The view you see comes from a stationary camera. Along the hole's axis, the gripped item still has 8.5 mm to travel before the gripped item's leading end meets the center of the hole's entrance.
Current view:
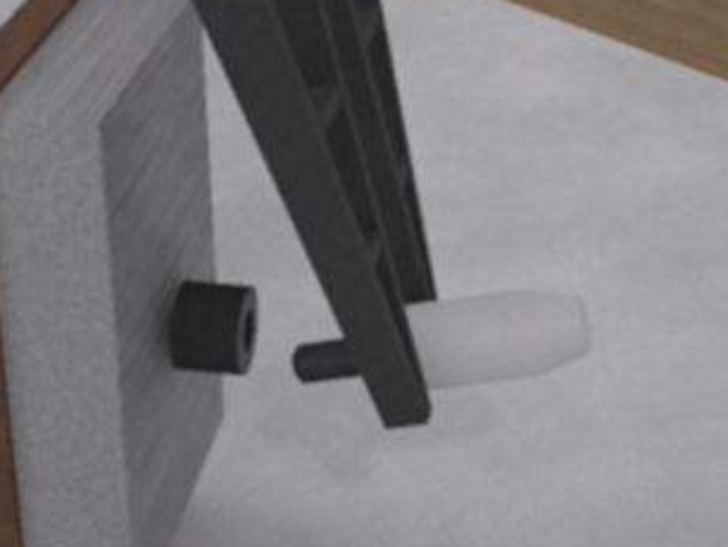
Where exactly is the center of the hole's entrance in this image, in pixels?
(248, 330)

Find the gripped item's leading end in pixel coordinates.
(296, 364)

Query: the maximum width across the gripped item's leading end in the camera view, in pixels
28 px

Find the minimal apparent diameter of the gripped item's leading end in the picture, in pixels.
9 px

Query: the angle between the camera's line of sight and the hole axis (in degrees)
77°

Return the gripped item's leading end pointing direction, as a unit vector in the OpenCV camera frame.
[-0.94, 0.20, 0.27]

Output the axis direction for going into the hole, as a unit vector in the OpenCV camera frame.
[-0.98, -0.05, 0.20]

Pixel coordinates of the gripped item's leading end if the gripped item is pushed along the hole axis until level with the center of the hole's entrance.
(236, 359)

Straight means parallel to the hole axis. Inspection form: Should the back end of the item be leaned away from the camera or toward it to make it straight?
The back end should be leaned 8° away from the camera.

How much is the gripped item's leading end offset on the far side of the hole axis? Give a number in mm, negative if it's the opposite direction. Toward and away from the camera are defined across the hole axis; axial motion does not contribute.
-5.1

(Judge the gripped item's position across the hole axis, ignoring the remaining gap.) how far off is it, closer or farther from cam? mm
closer, 5.1 mm

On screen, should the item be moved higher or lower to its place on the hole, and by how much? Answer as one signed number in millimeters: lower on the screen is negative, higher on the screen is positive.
+4.0 mm

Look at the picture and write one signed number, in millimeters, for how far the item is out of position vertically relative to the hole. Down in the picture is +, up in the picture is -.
+4.0 mm

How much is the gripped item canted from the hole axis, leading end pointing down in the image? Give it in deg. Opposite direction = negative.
+12
